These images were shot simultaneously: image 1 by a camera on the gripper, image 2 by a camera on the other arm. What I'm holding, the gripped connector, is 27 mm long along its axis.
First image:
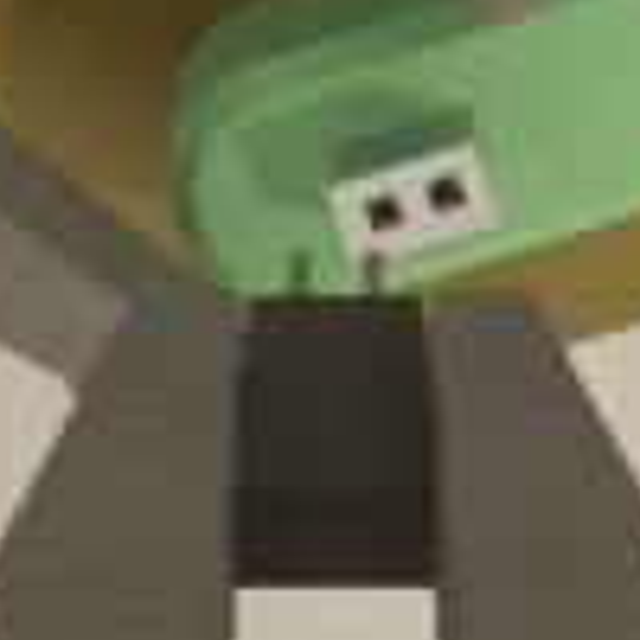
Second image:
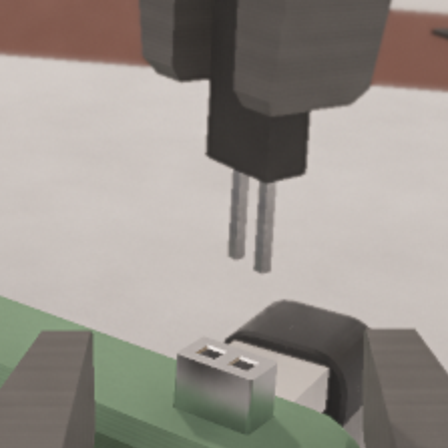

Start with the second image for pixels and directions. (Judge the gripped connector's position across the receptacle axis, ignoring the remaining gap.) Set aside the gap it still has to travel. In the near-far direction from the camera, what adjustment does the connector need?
Move it farther from the camera.
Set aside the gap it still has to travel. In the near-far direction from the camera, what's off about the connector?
It's too near the camera.
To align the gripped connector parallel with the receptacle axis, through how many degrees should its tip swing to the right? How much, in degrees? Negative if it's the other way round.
-1
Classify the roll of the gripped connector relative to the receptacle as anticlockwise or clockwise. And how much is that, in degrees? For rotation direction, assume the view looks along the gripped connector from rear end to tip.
18° clockwise
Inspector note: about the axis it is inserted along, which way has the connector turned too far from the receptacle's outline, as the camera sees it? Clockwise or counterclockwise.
clockwise
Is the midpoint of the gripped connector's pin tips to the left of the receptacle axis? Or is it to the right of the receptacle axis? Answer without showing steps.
right
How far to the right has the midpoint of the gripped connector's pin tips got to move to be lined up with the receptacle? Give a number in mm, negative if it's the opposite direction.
-1
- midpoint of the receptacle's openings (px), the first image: (414, 205)
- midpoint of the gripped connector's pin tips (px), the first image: (336, 260)
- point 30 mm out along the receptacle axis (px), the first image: (435, 499)
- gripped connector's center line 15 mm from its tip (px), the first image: (335, 401)
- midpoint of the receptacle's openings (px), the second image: (227, 357)
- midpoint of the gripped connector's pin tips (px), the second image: (248, 264)
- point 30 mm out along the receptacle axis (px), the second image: (251, 35)
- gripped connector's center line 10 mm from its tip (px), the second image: (255, 153)
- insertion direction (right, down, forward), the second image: [-0.07, 0.98, 0.18]
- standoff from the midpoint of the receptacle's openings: 11 mm
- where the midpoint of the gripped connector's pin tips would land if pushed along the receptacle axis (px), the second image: (239, 381)
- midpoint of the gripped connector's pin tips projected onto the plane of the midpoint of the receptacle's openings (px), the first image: (336, 171)
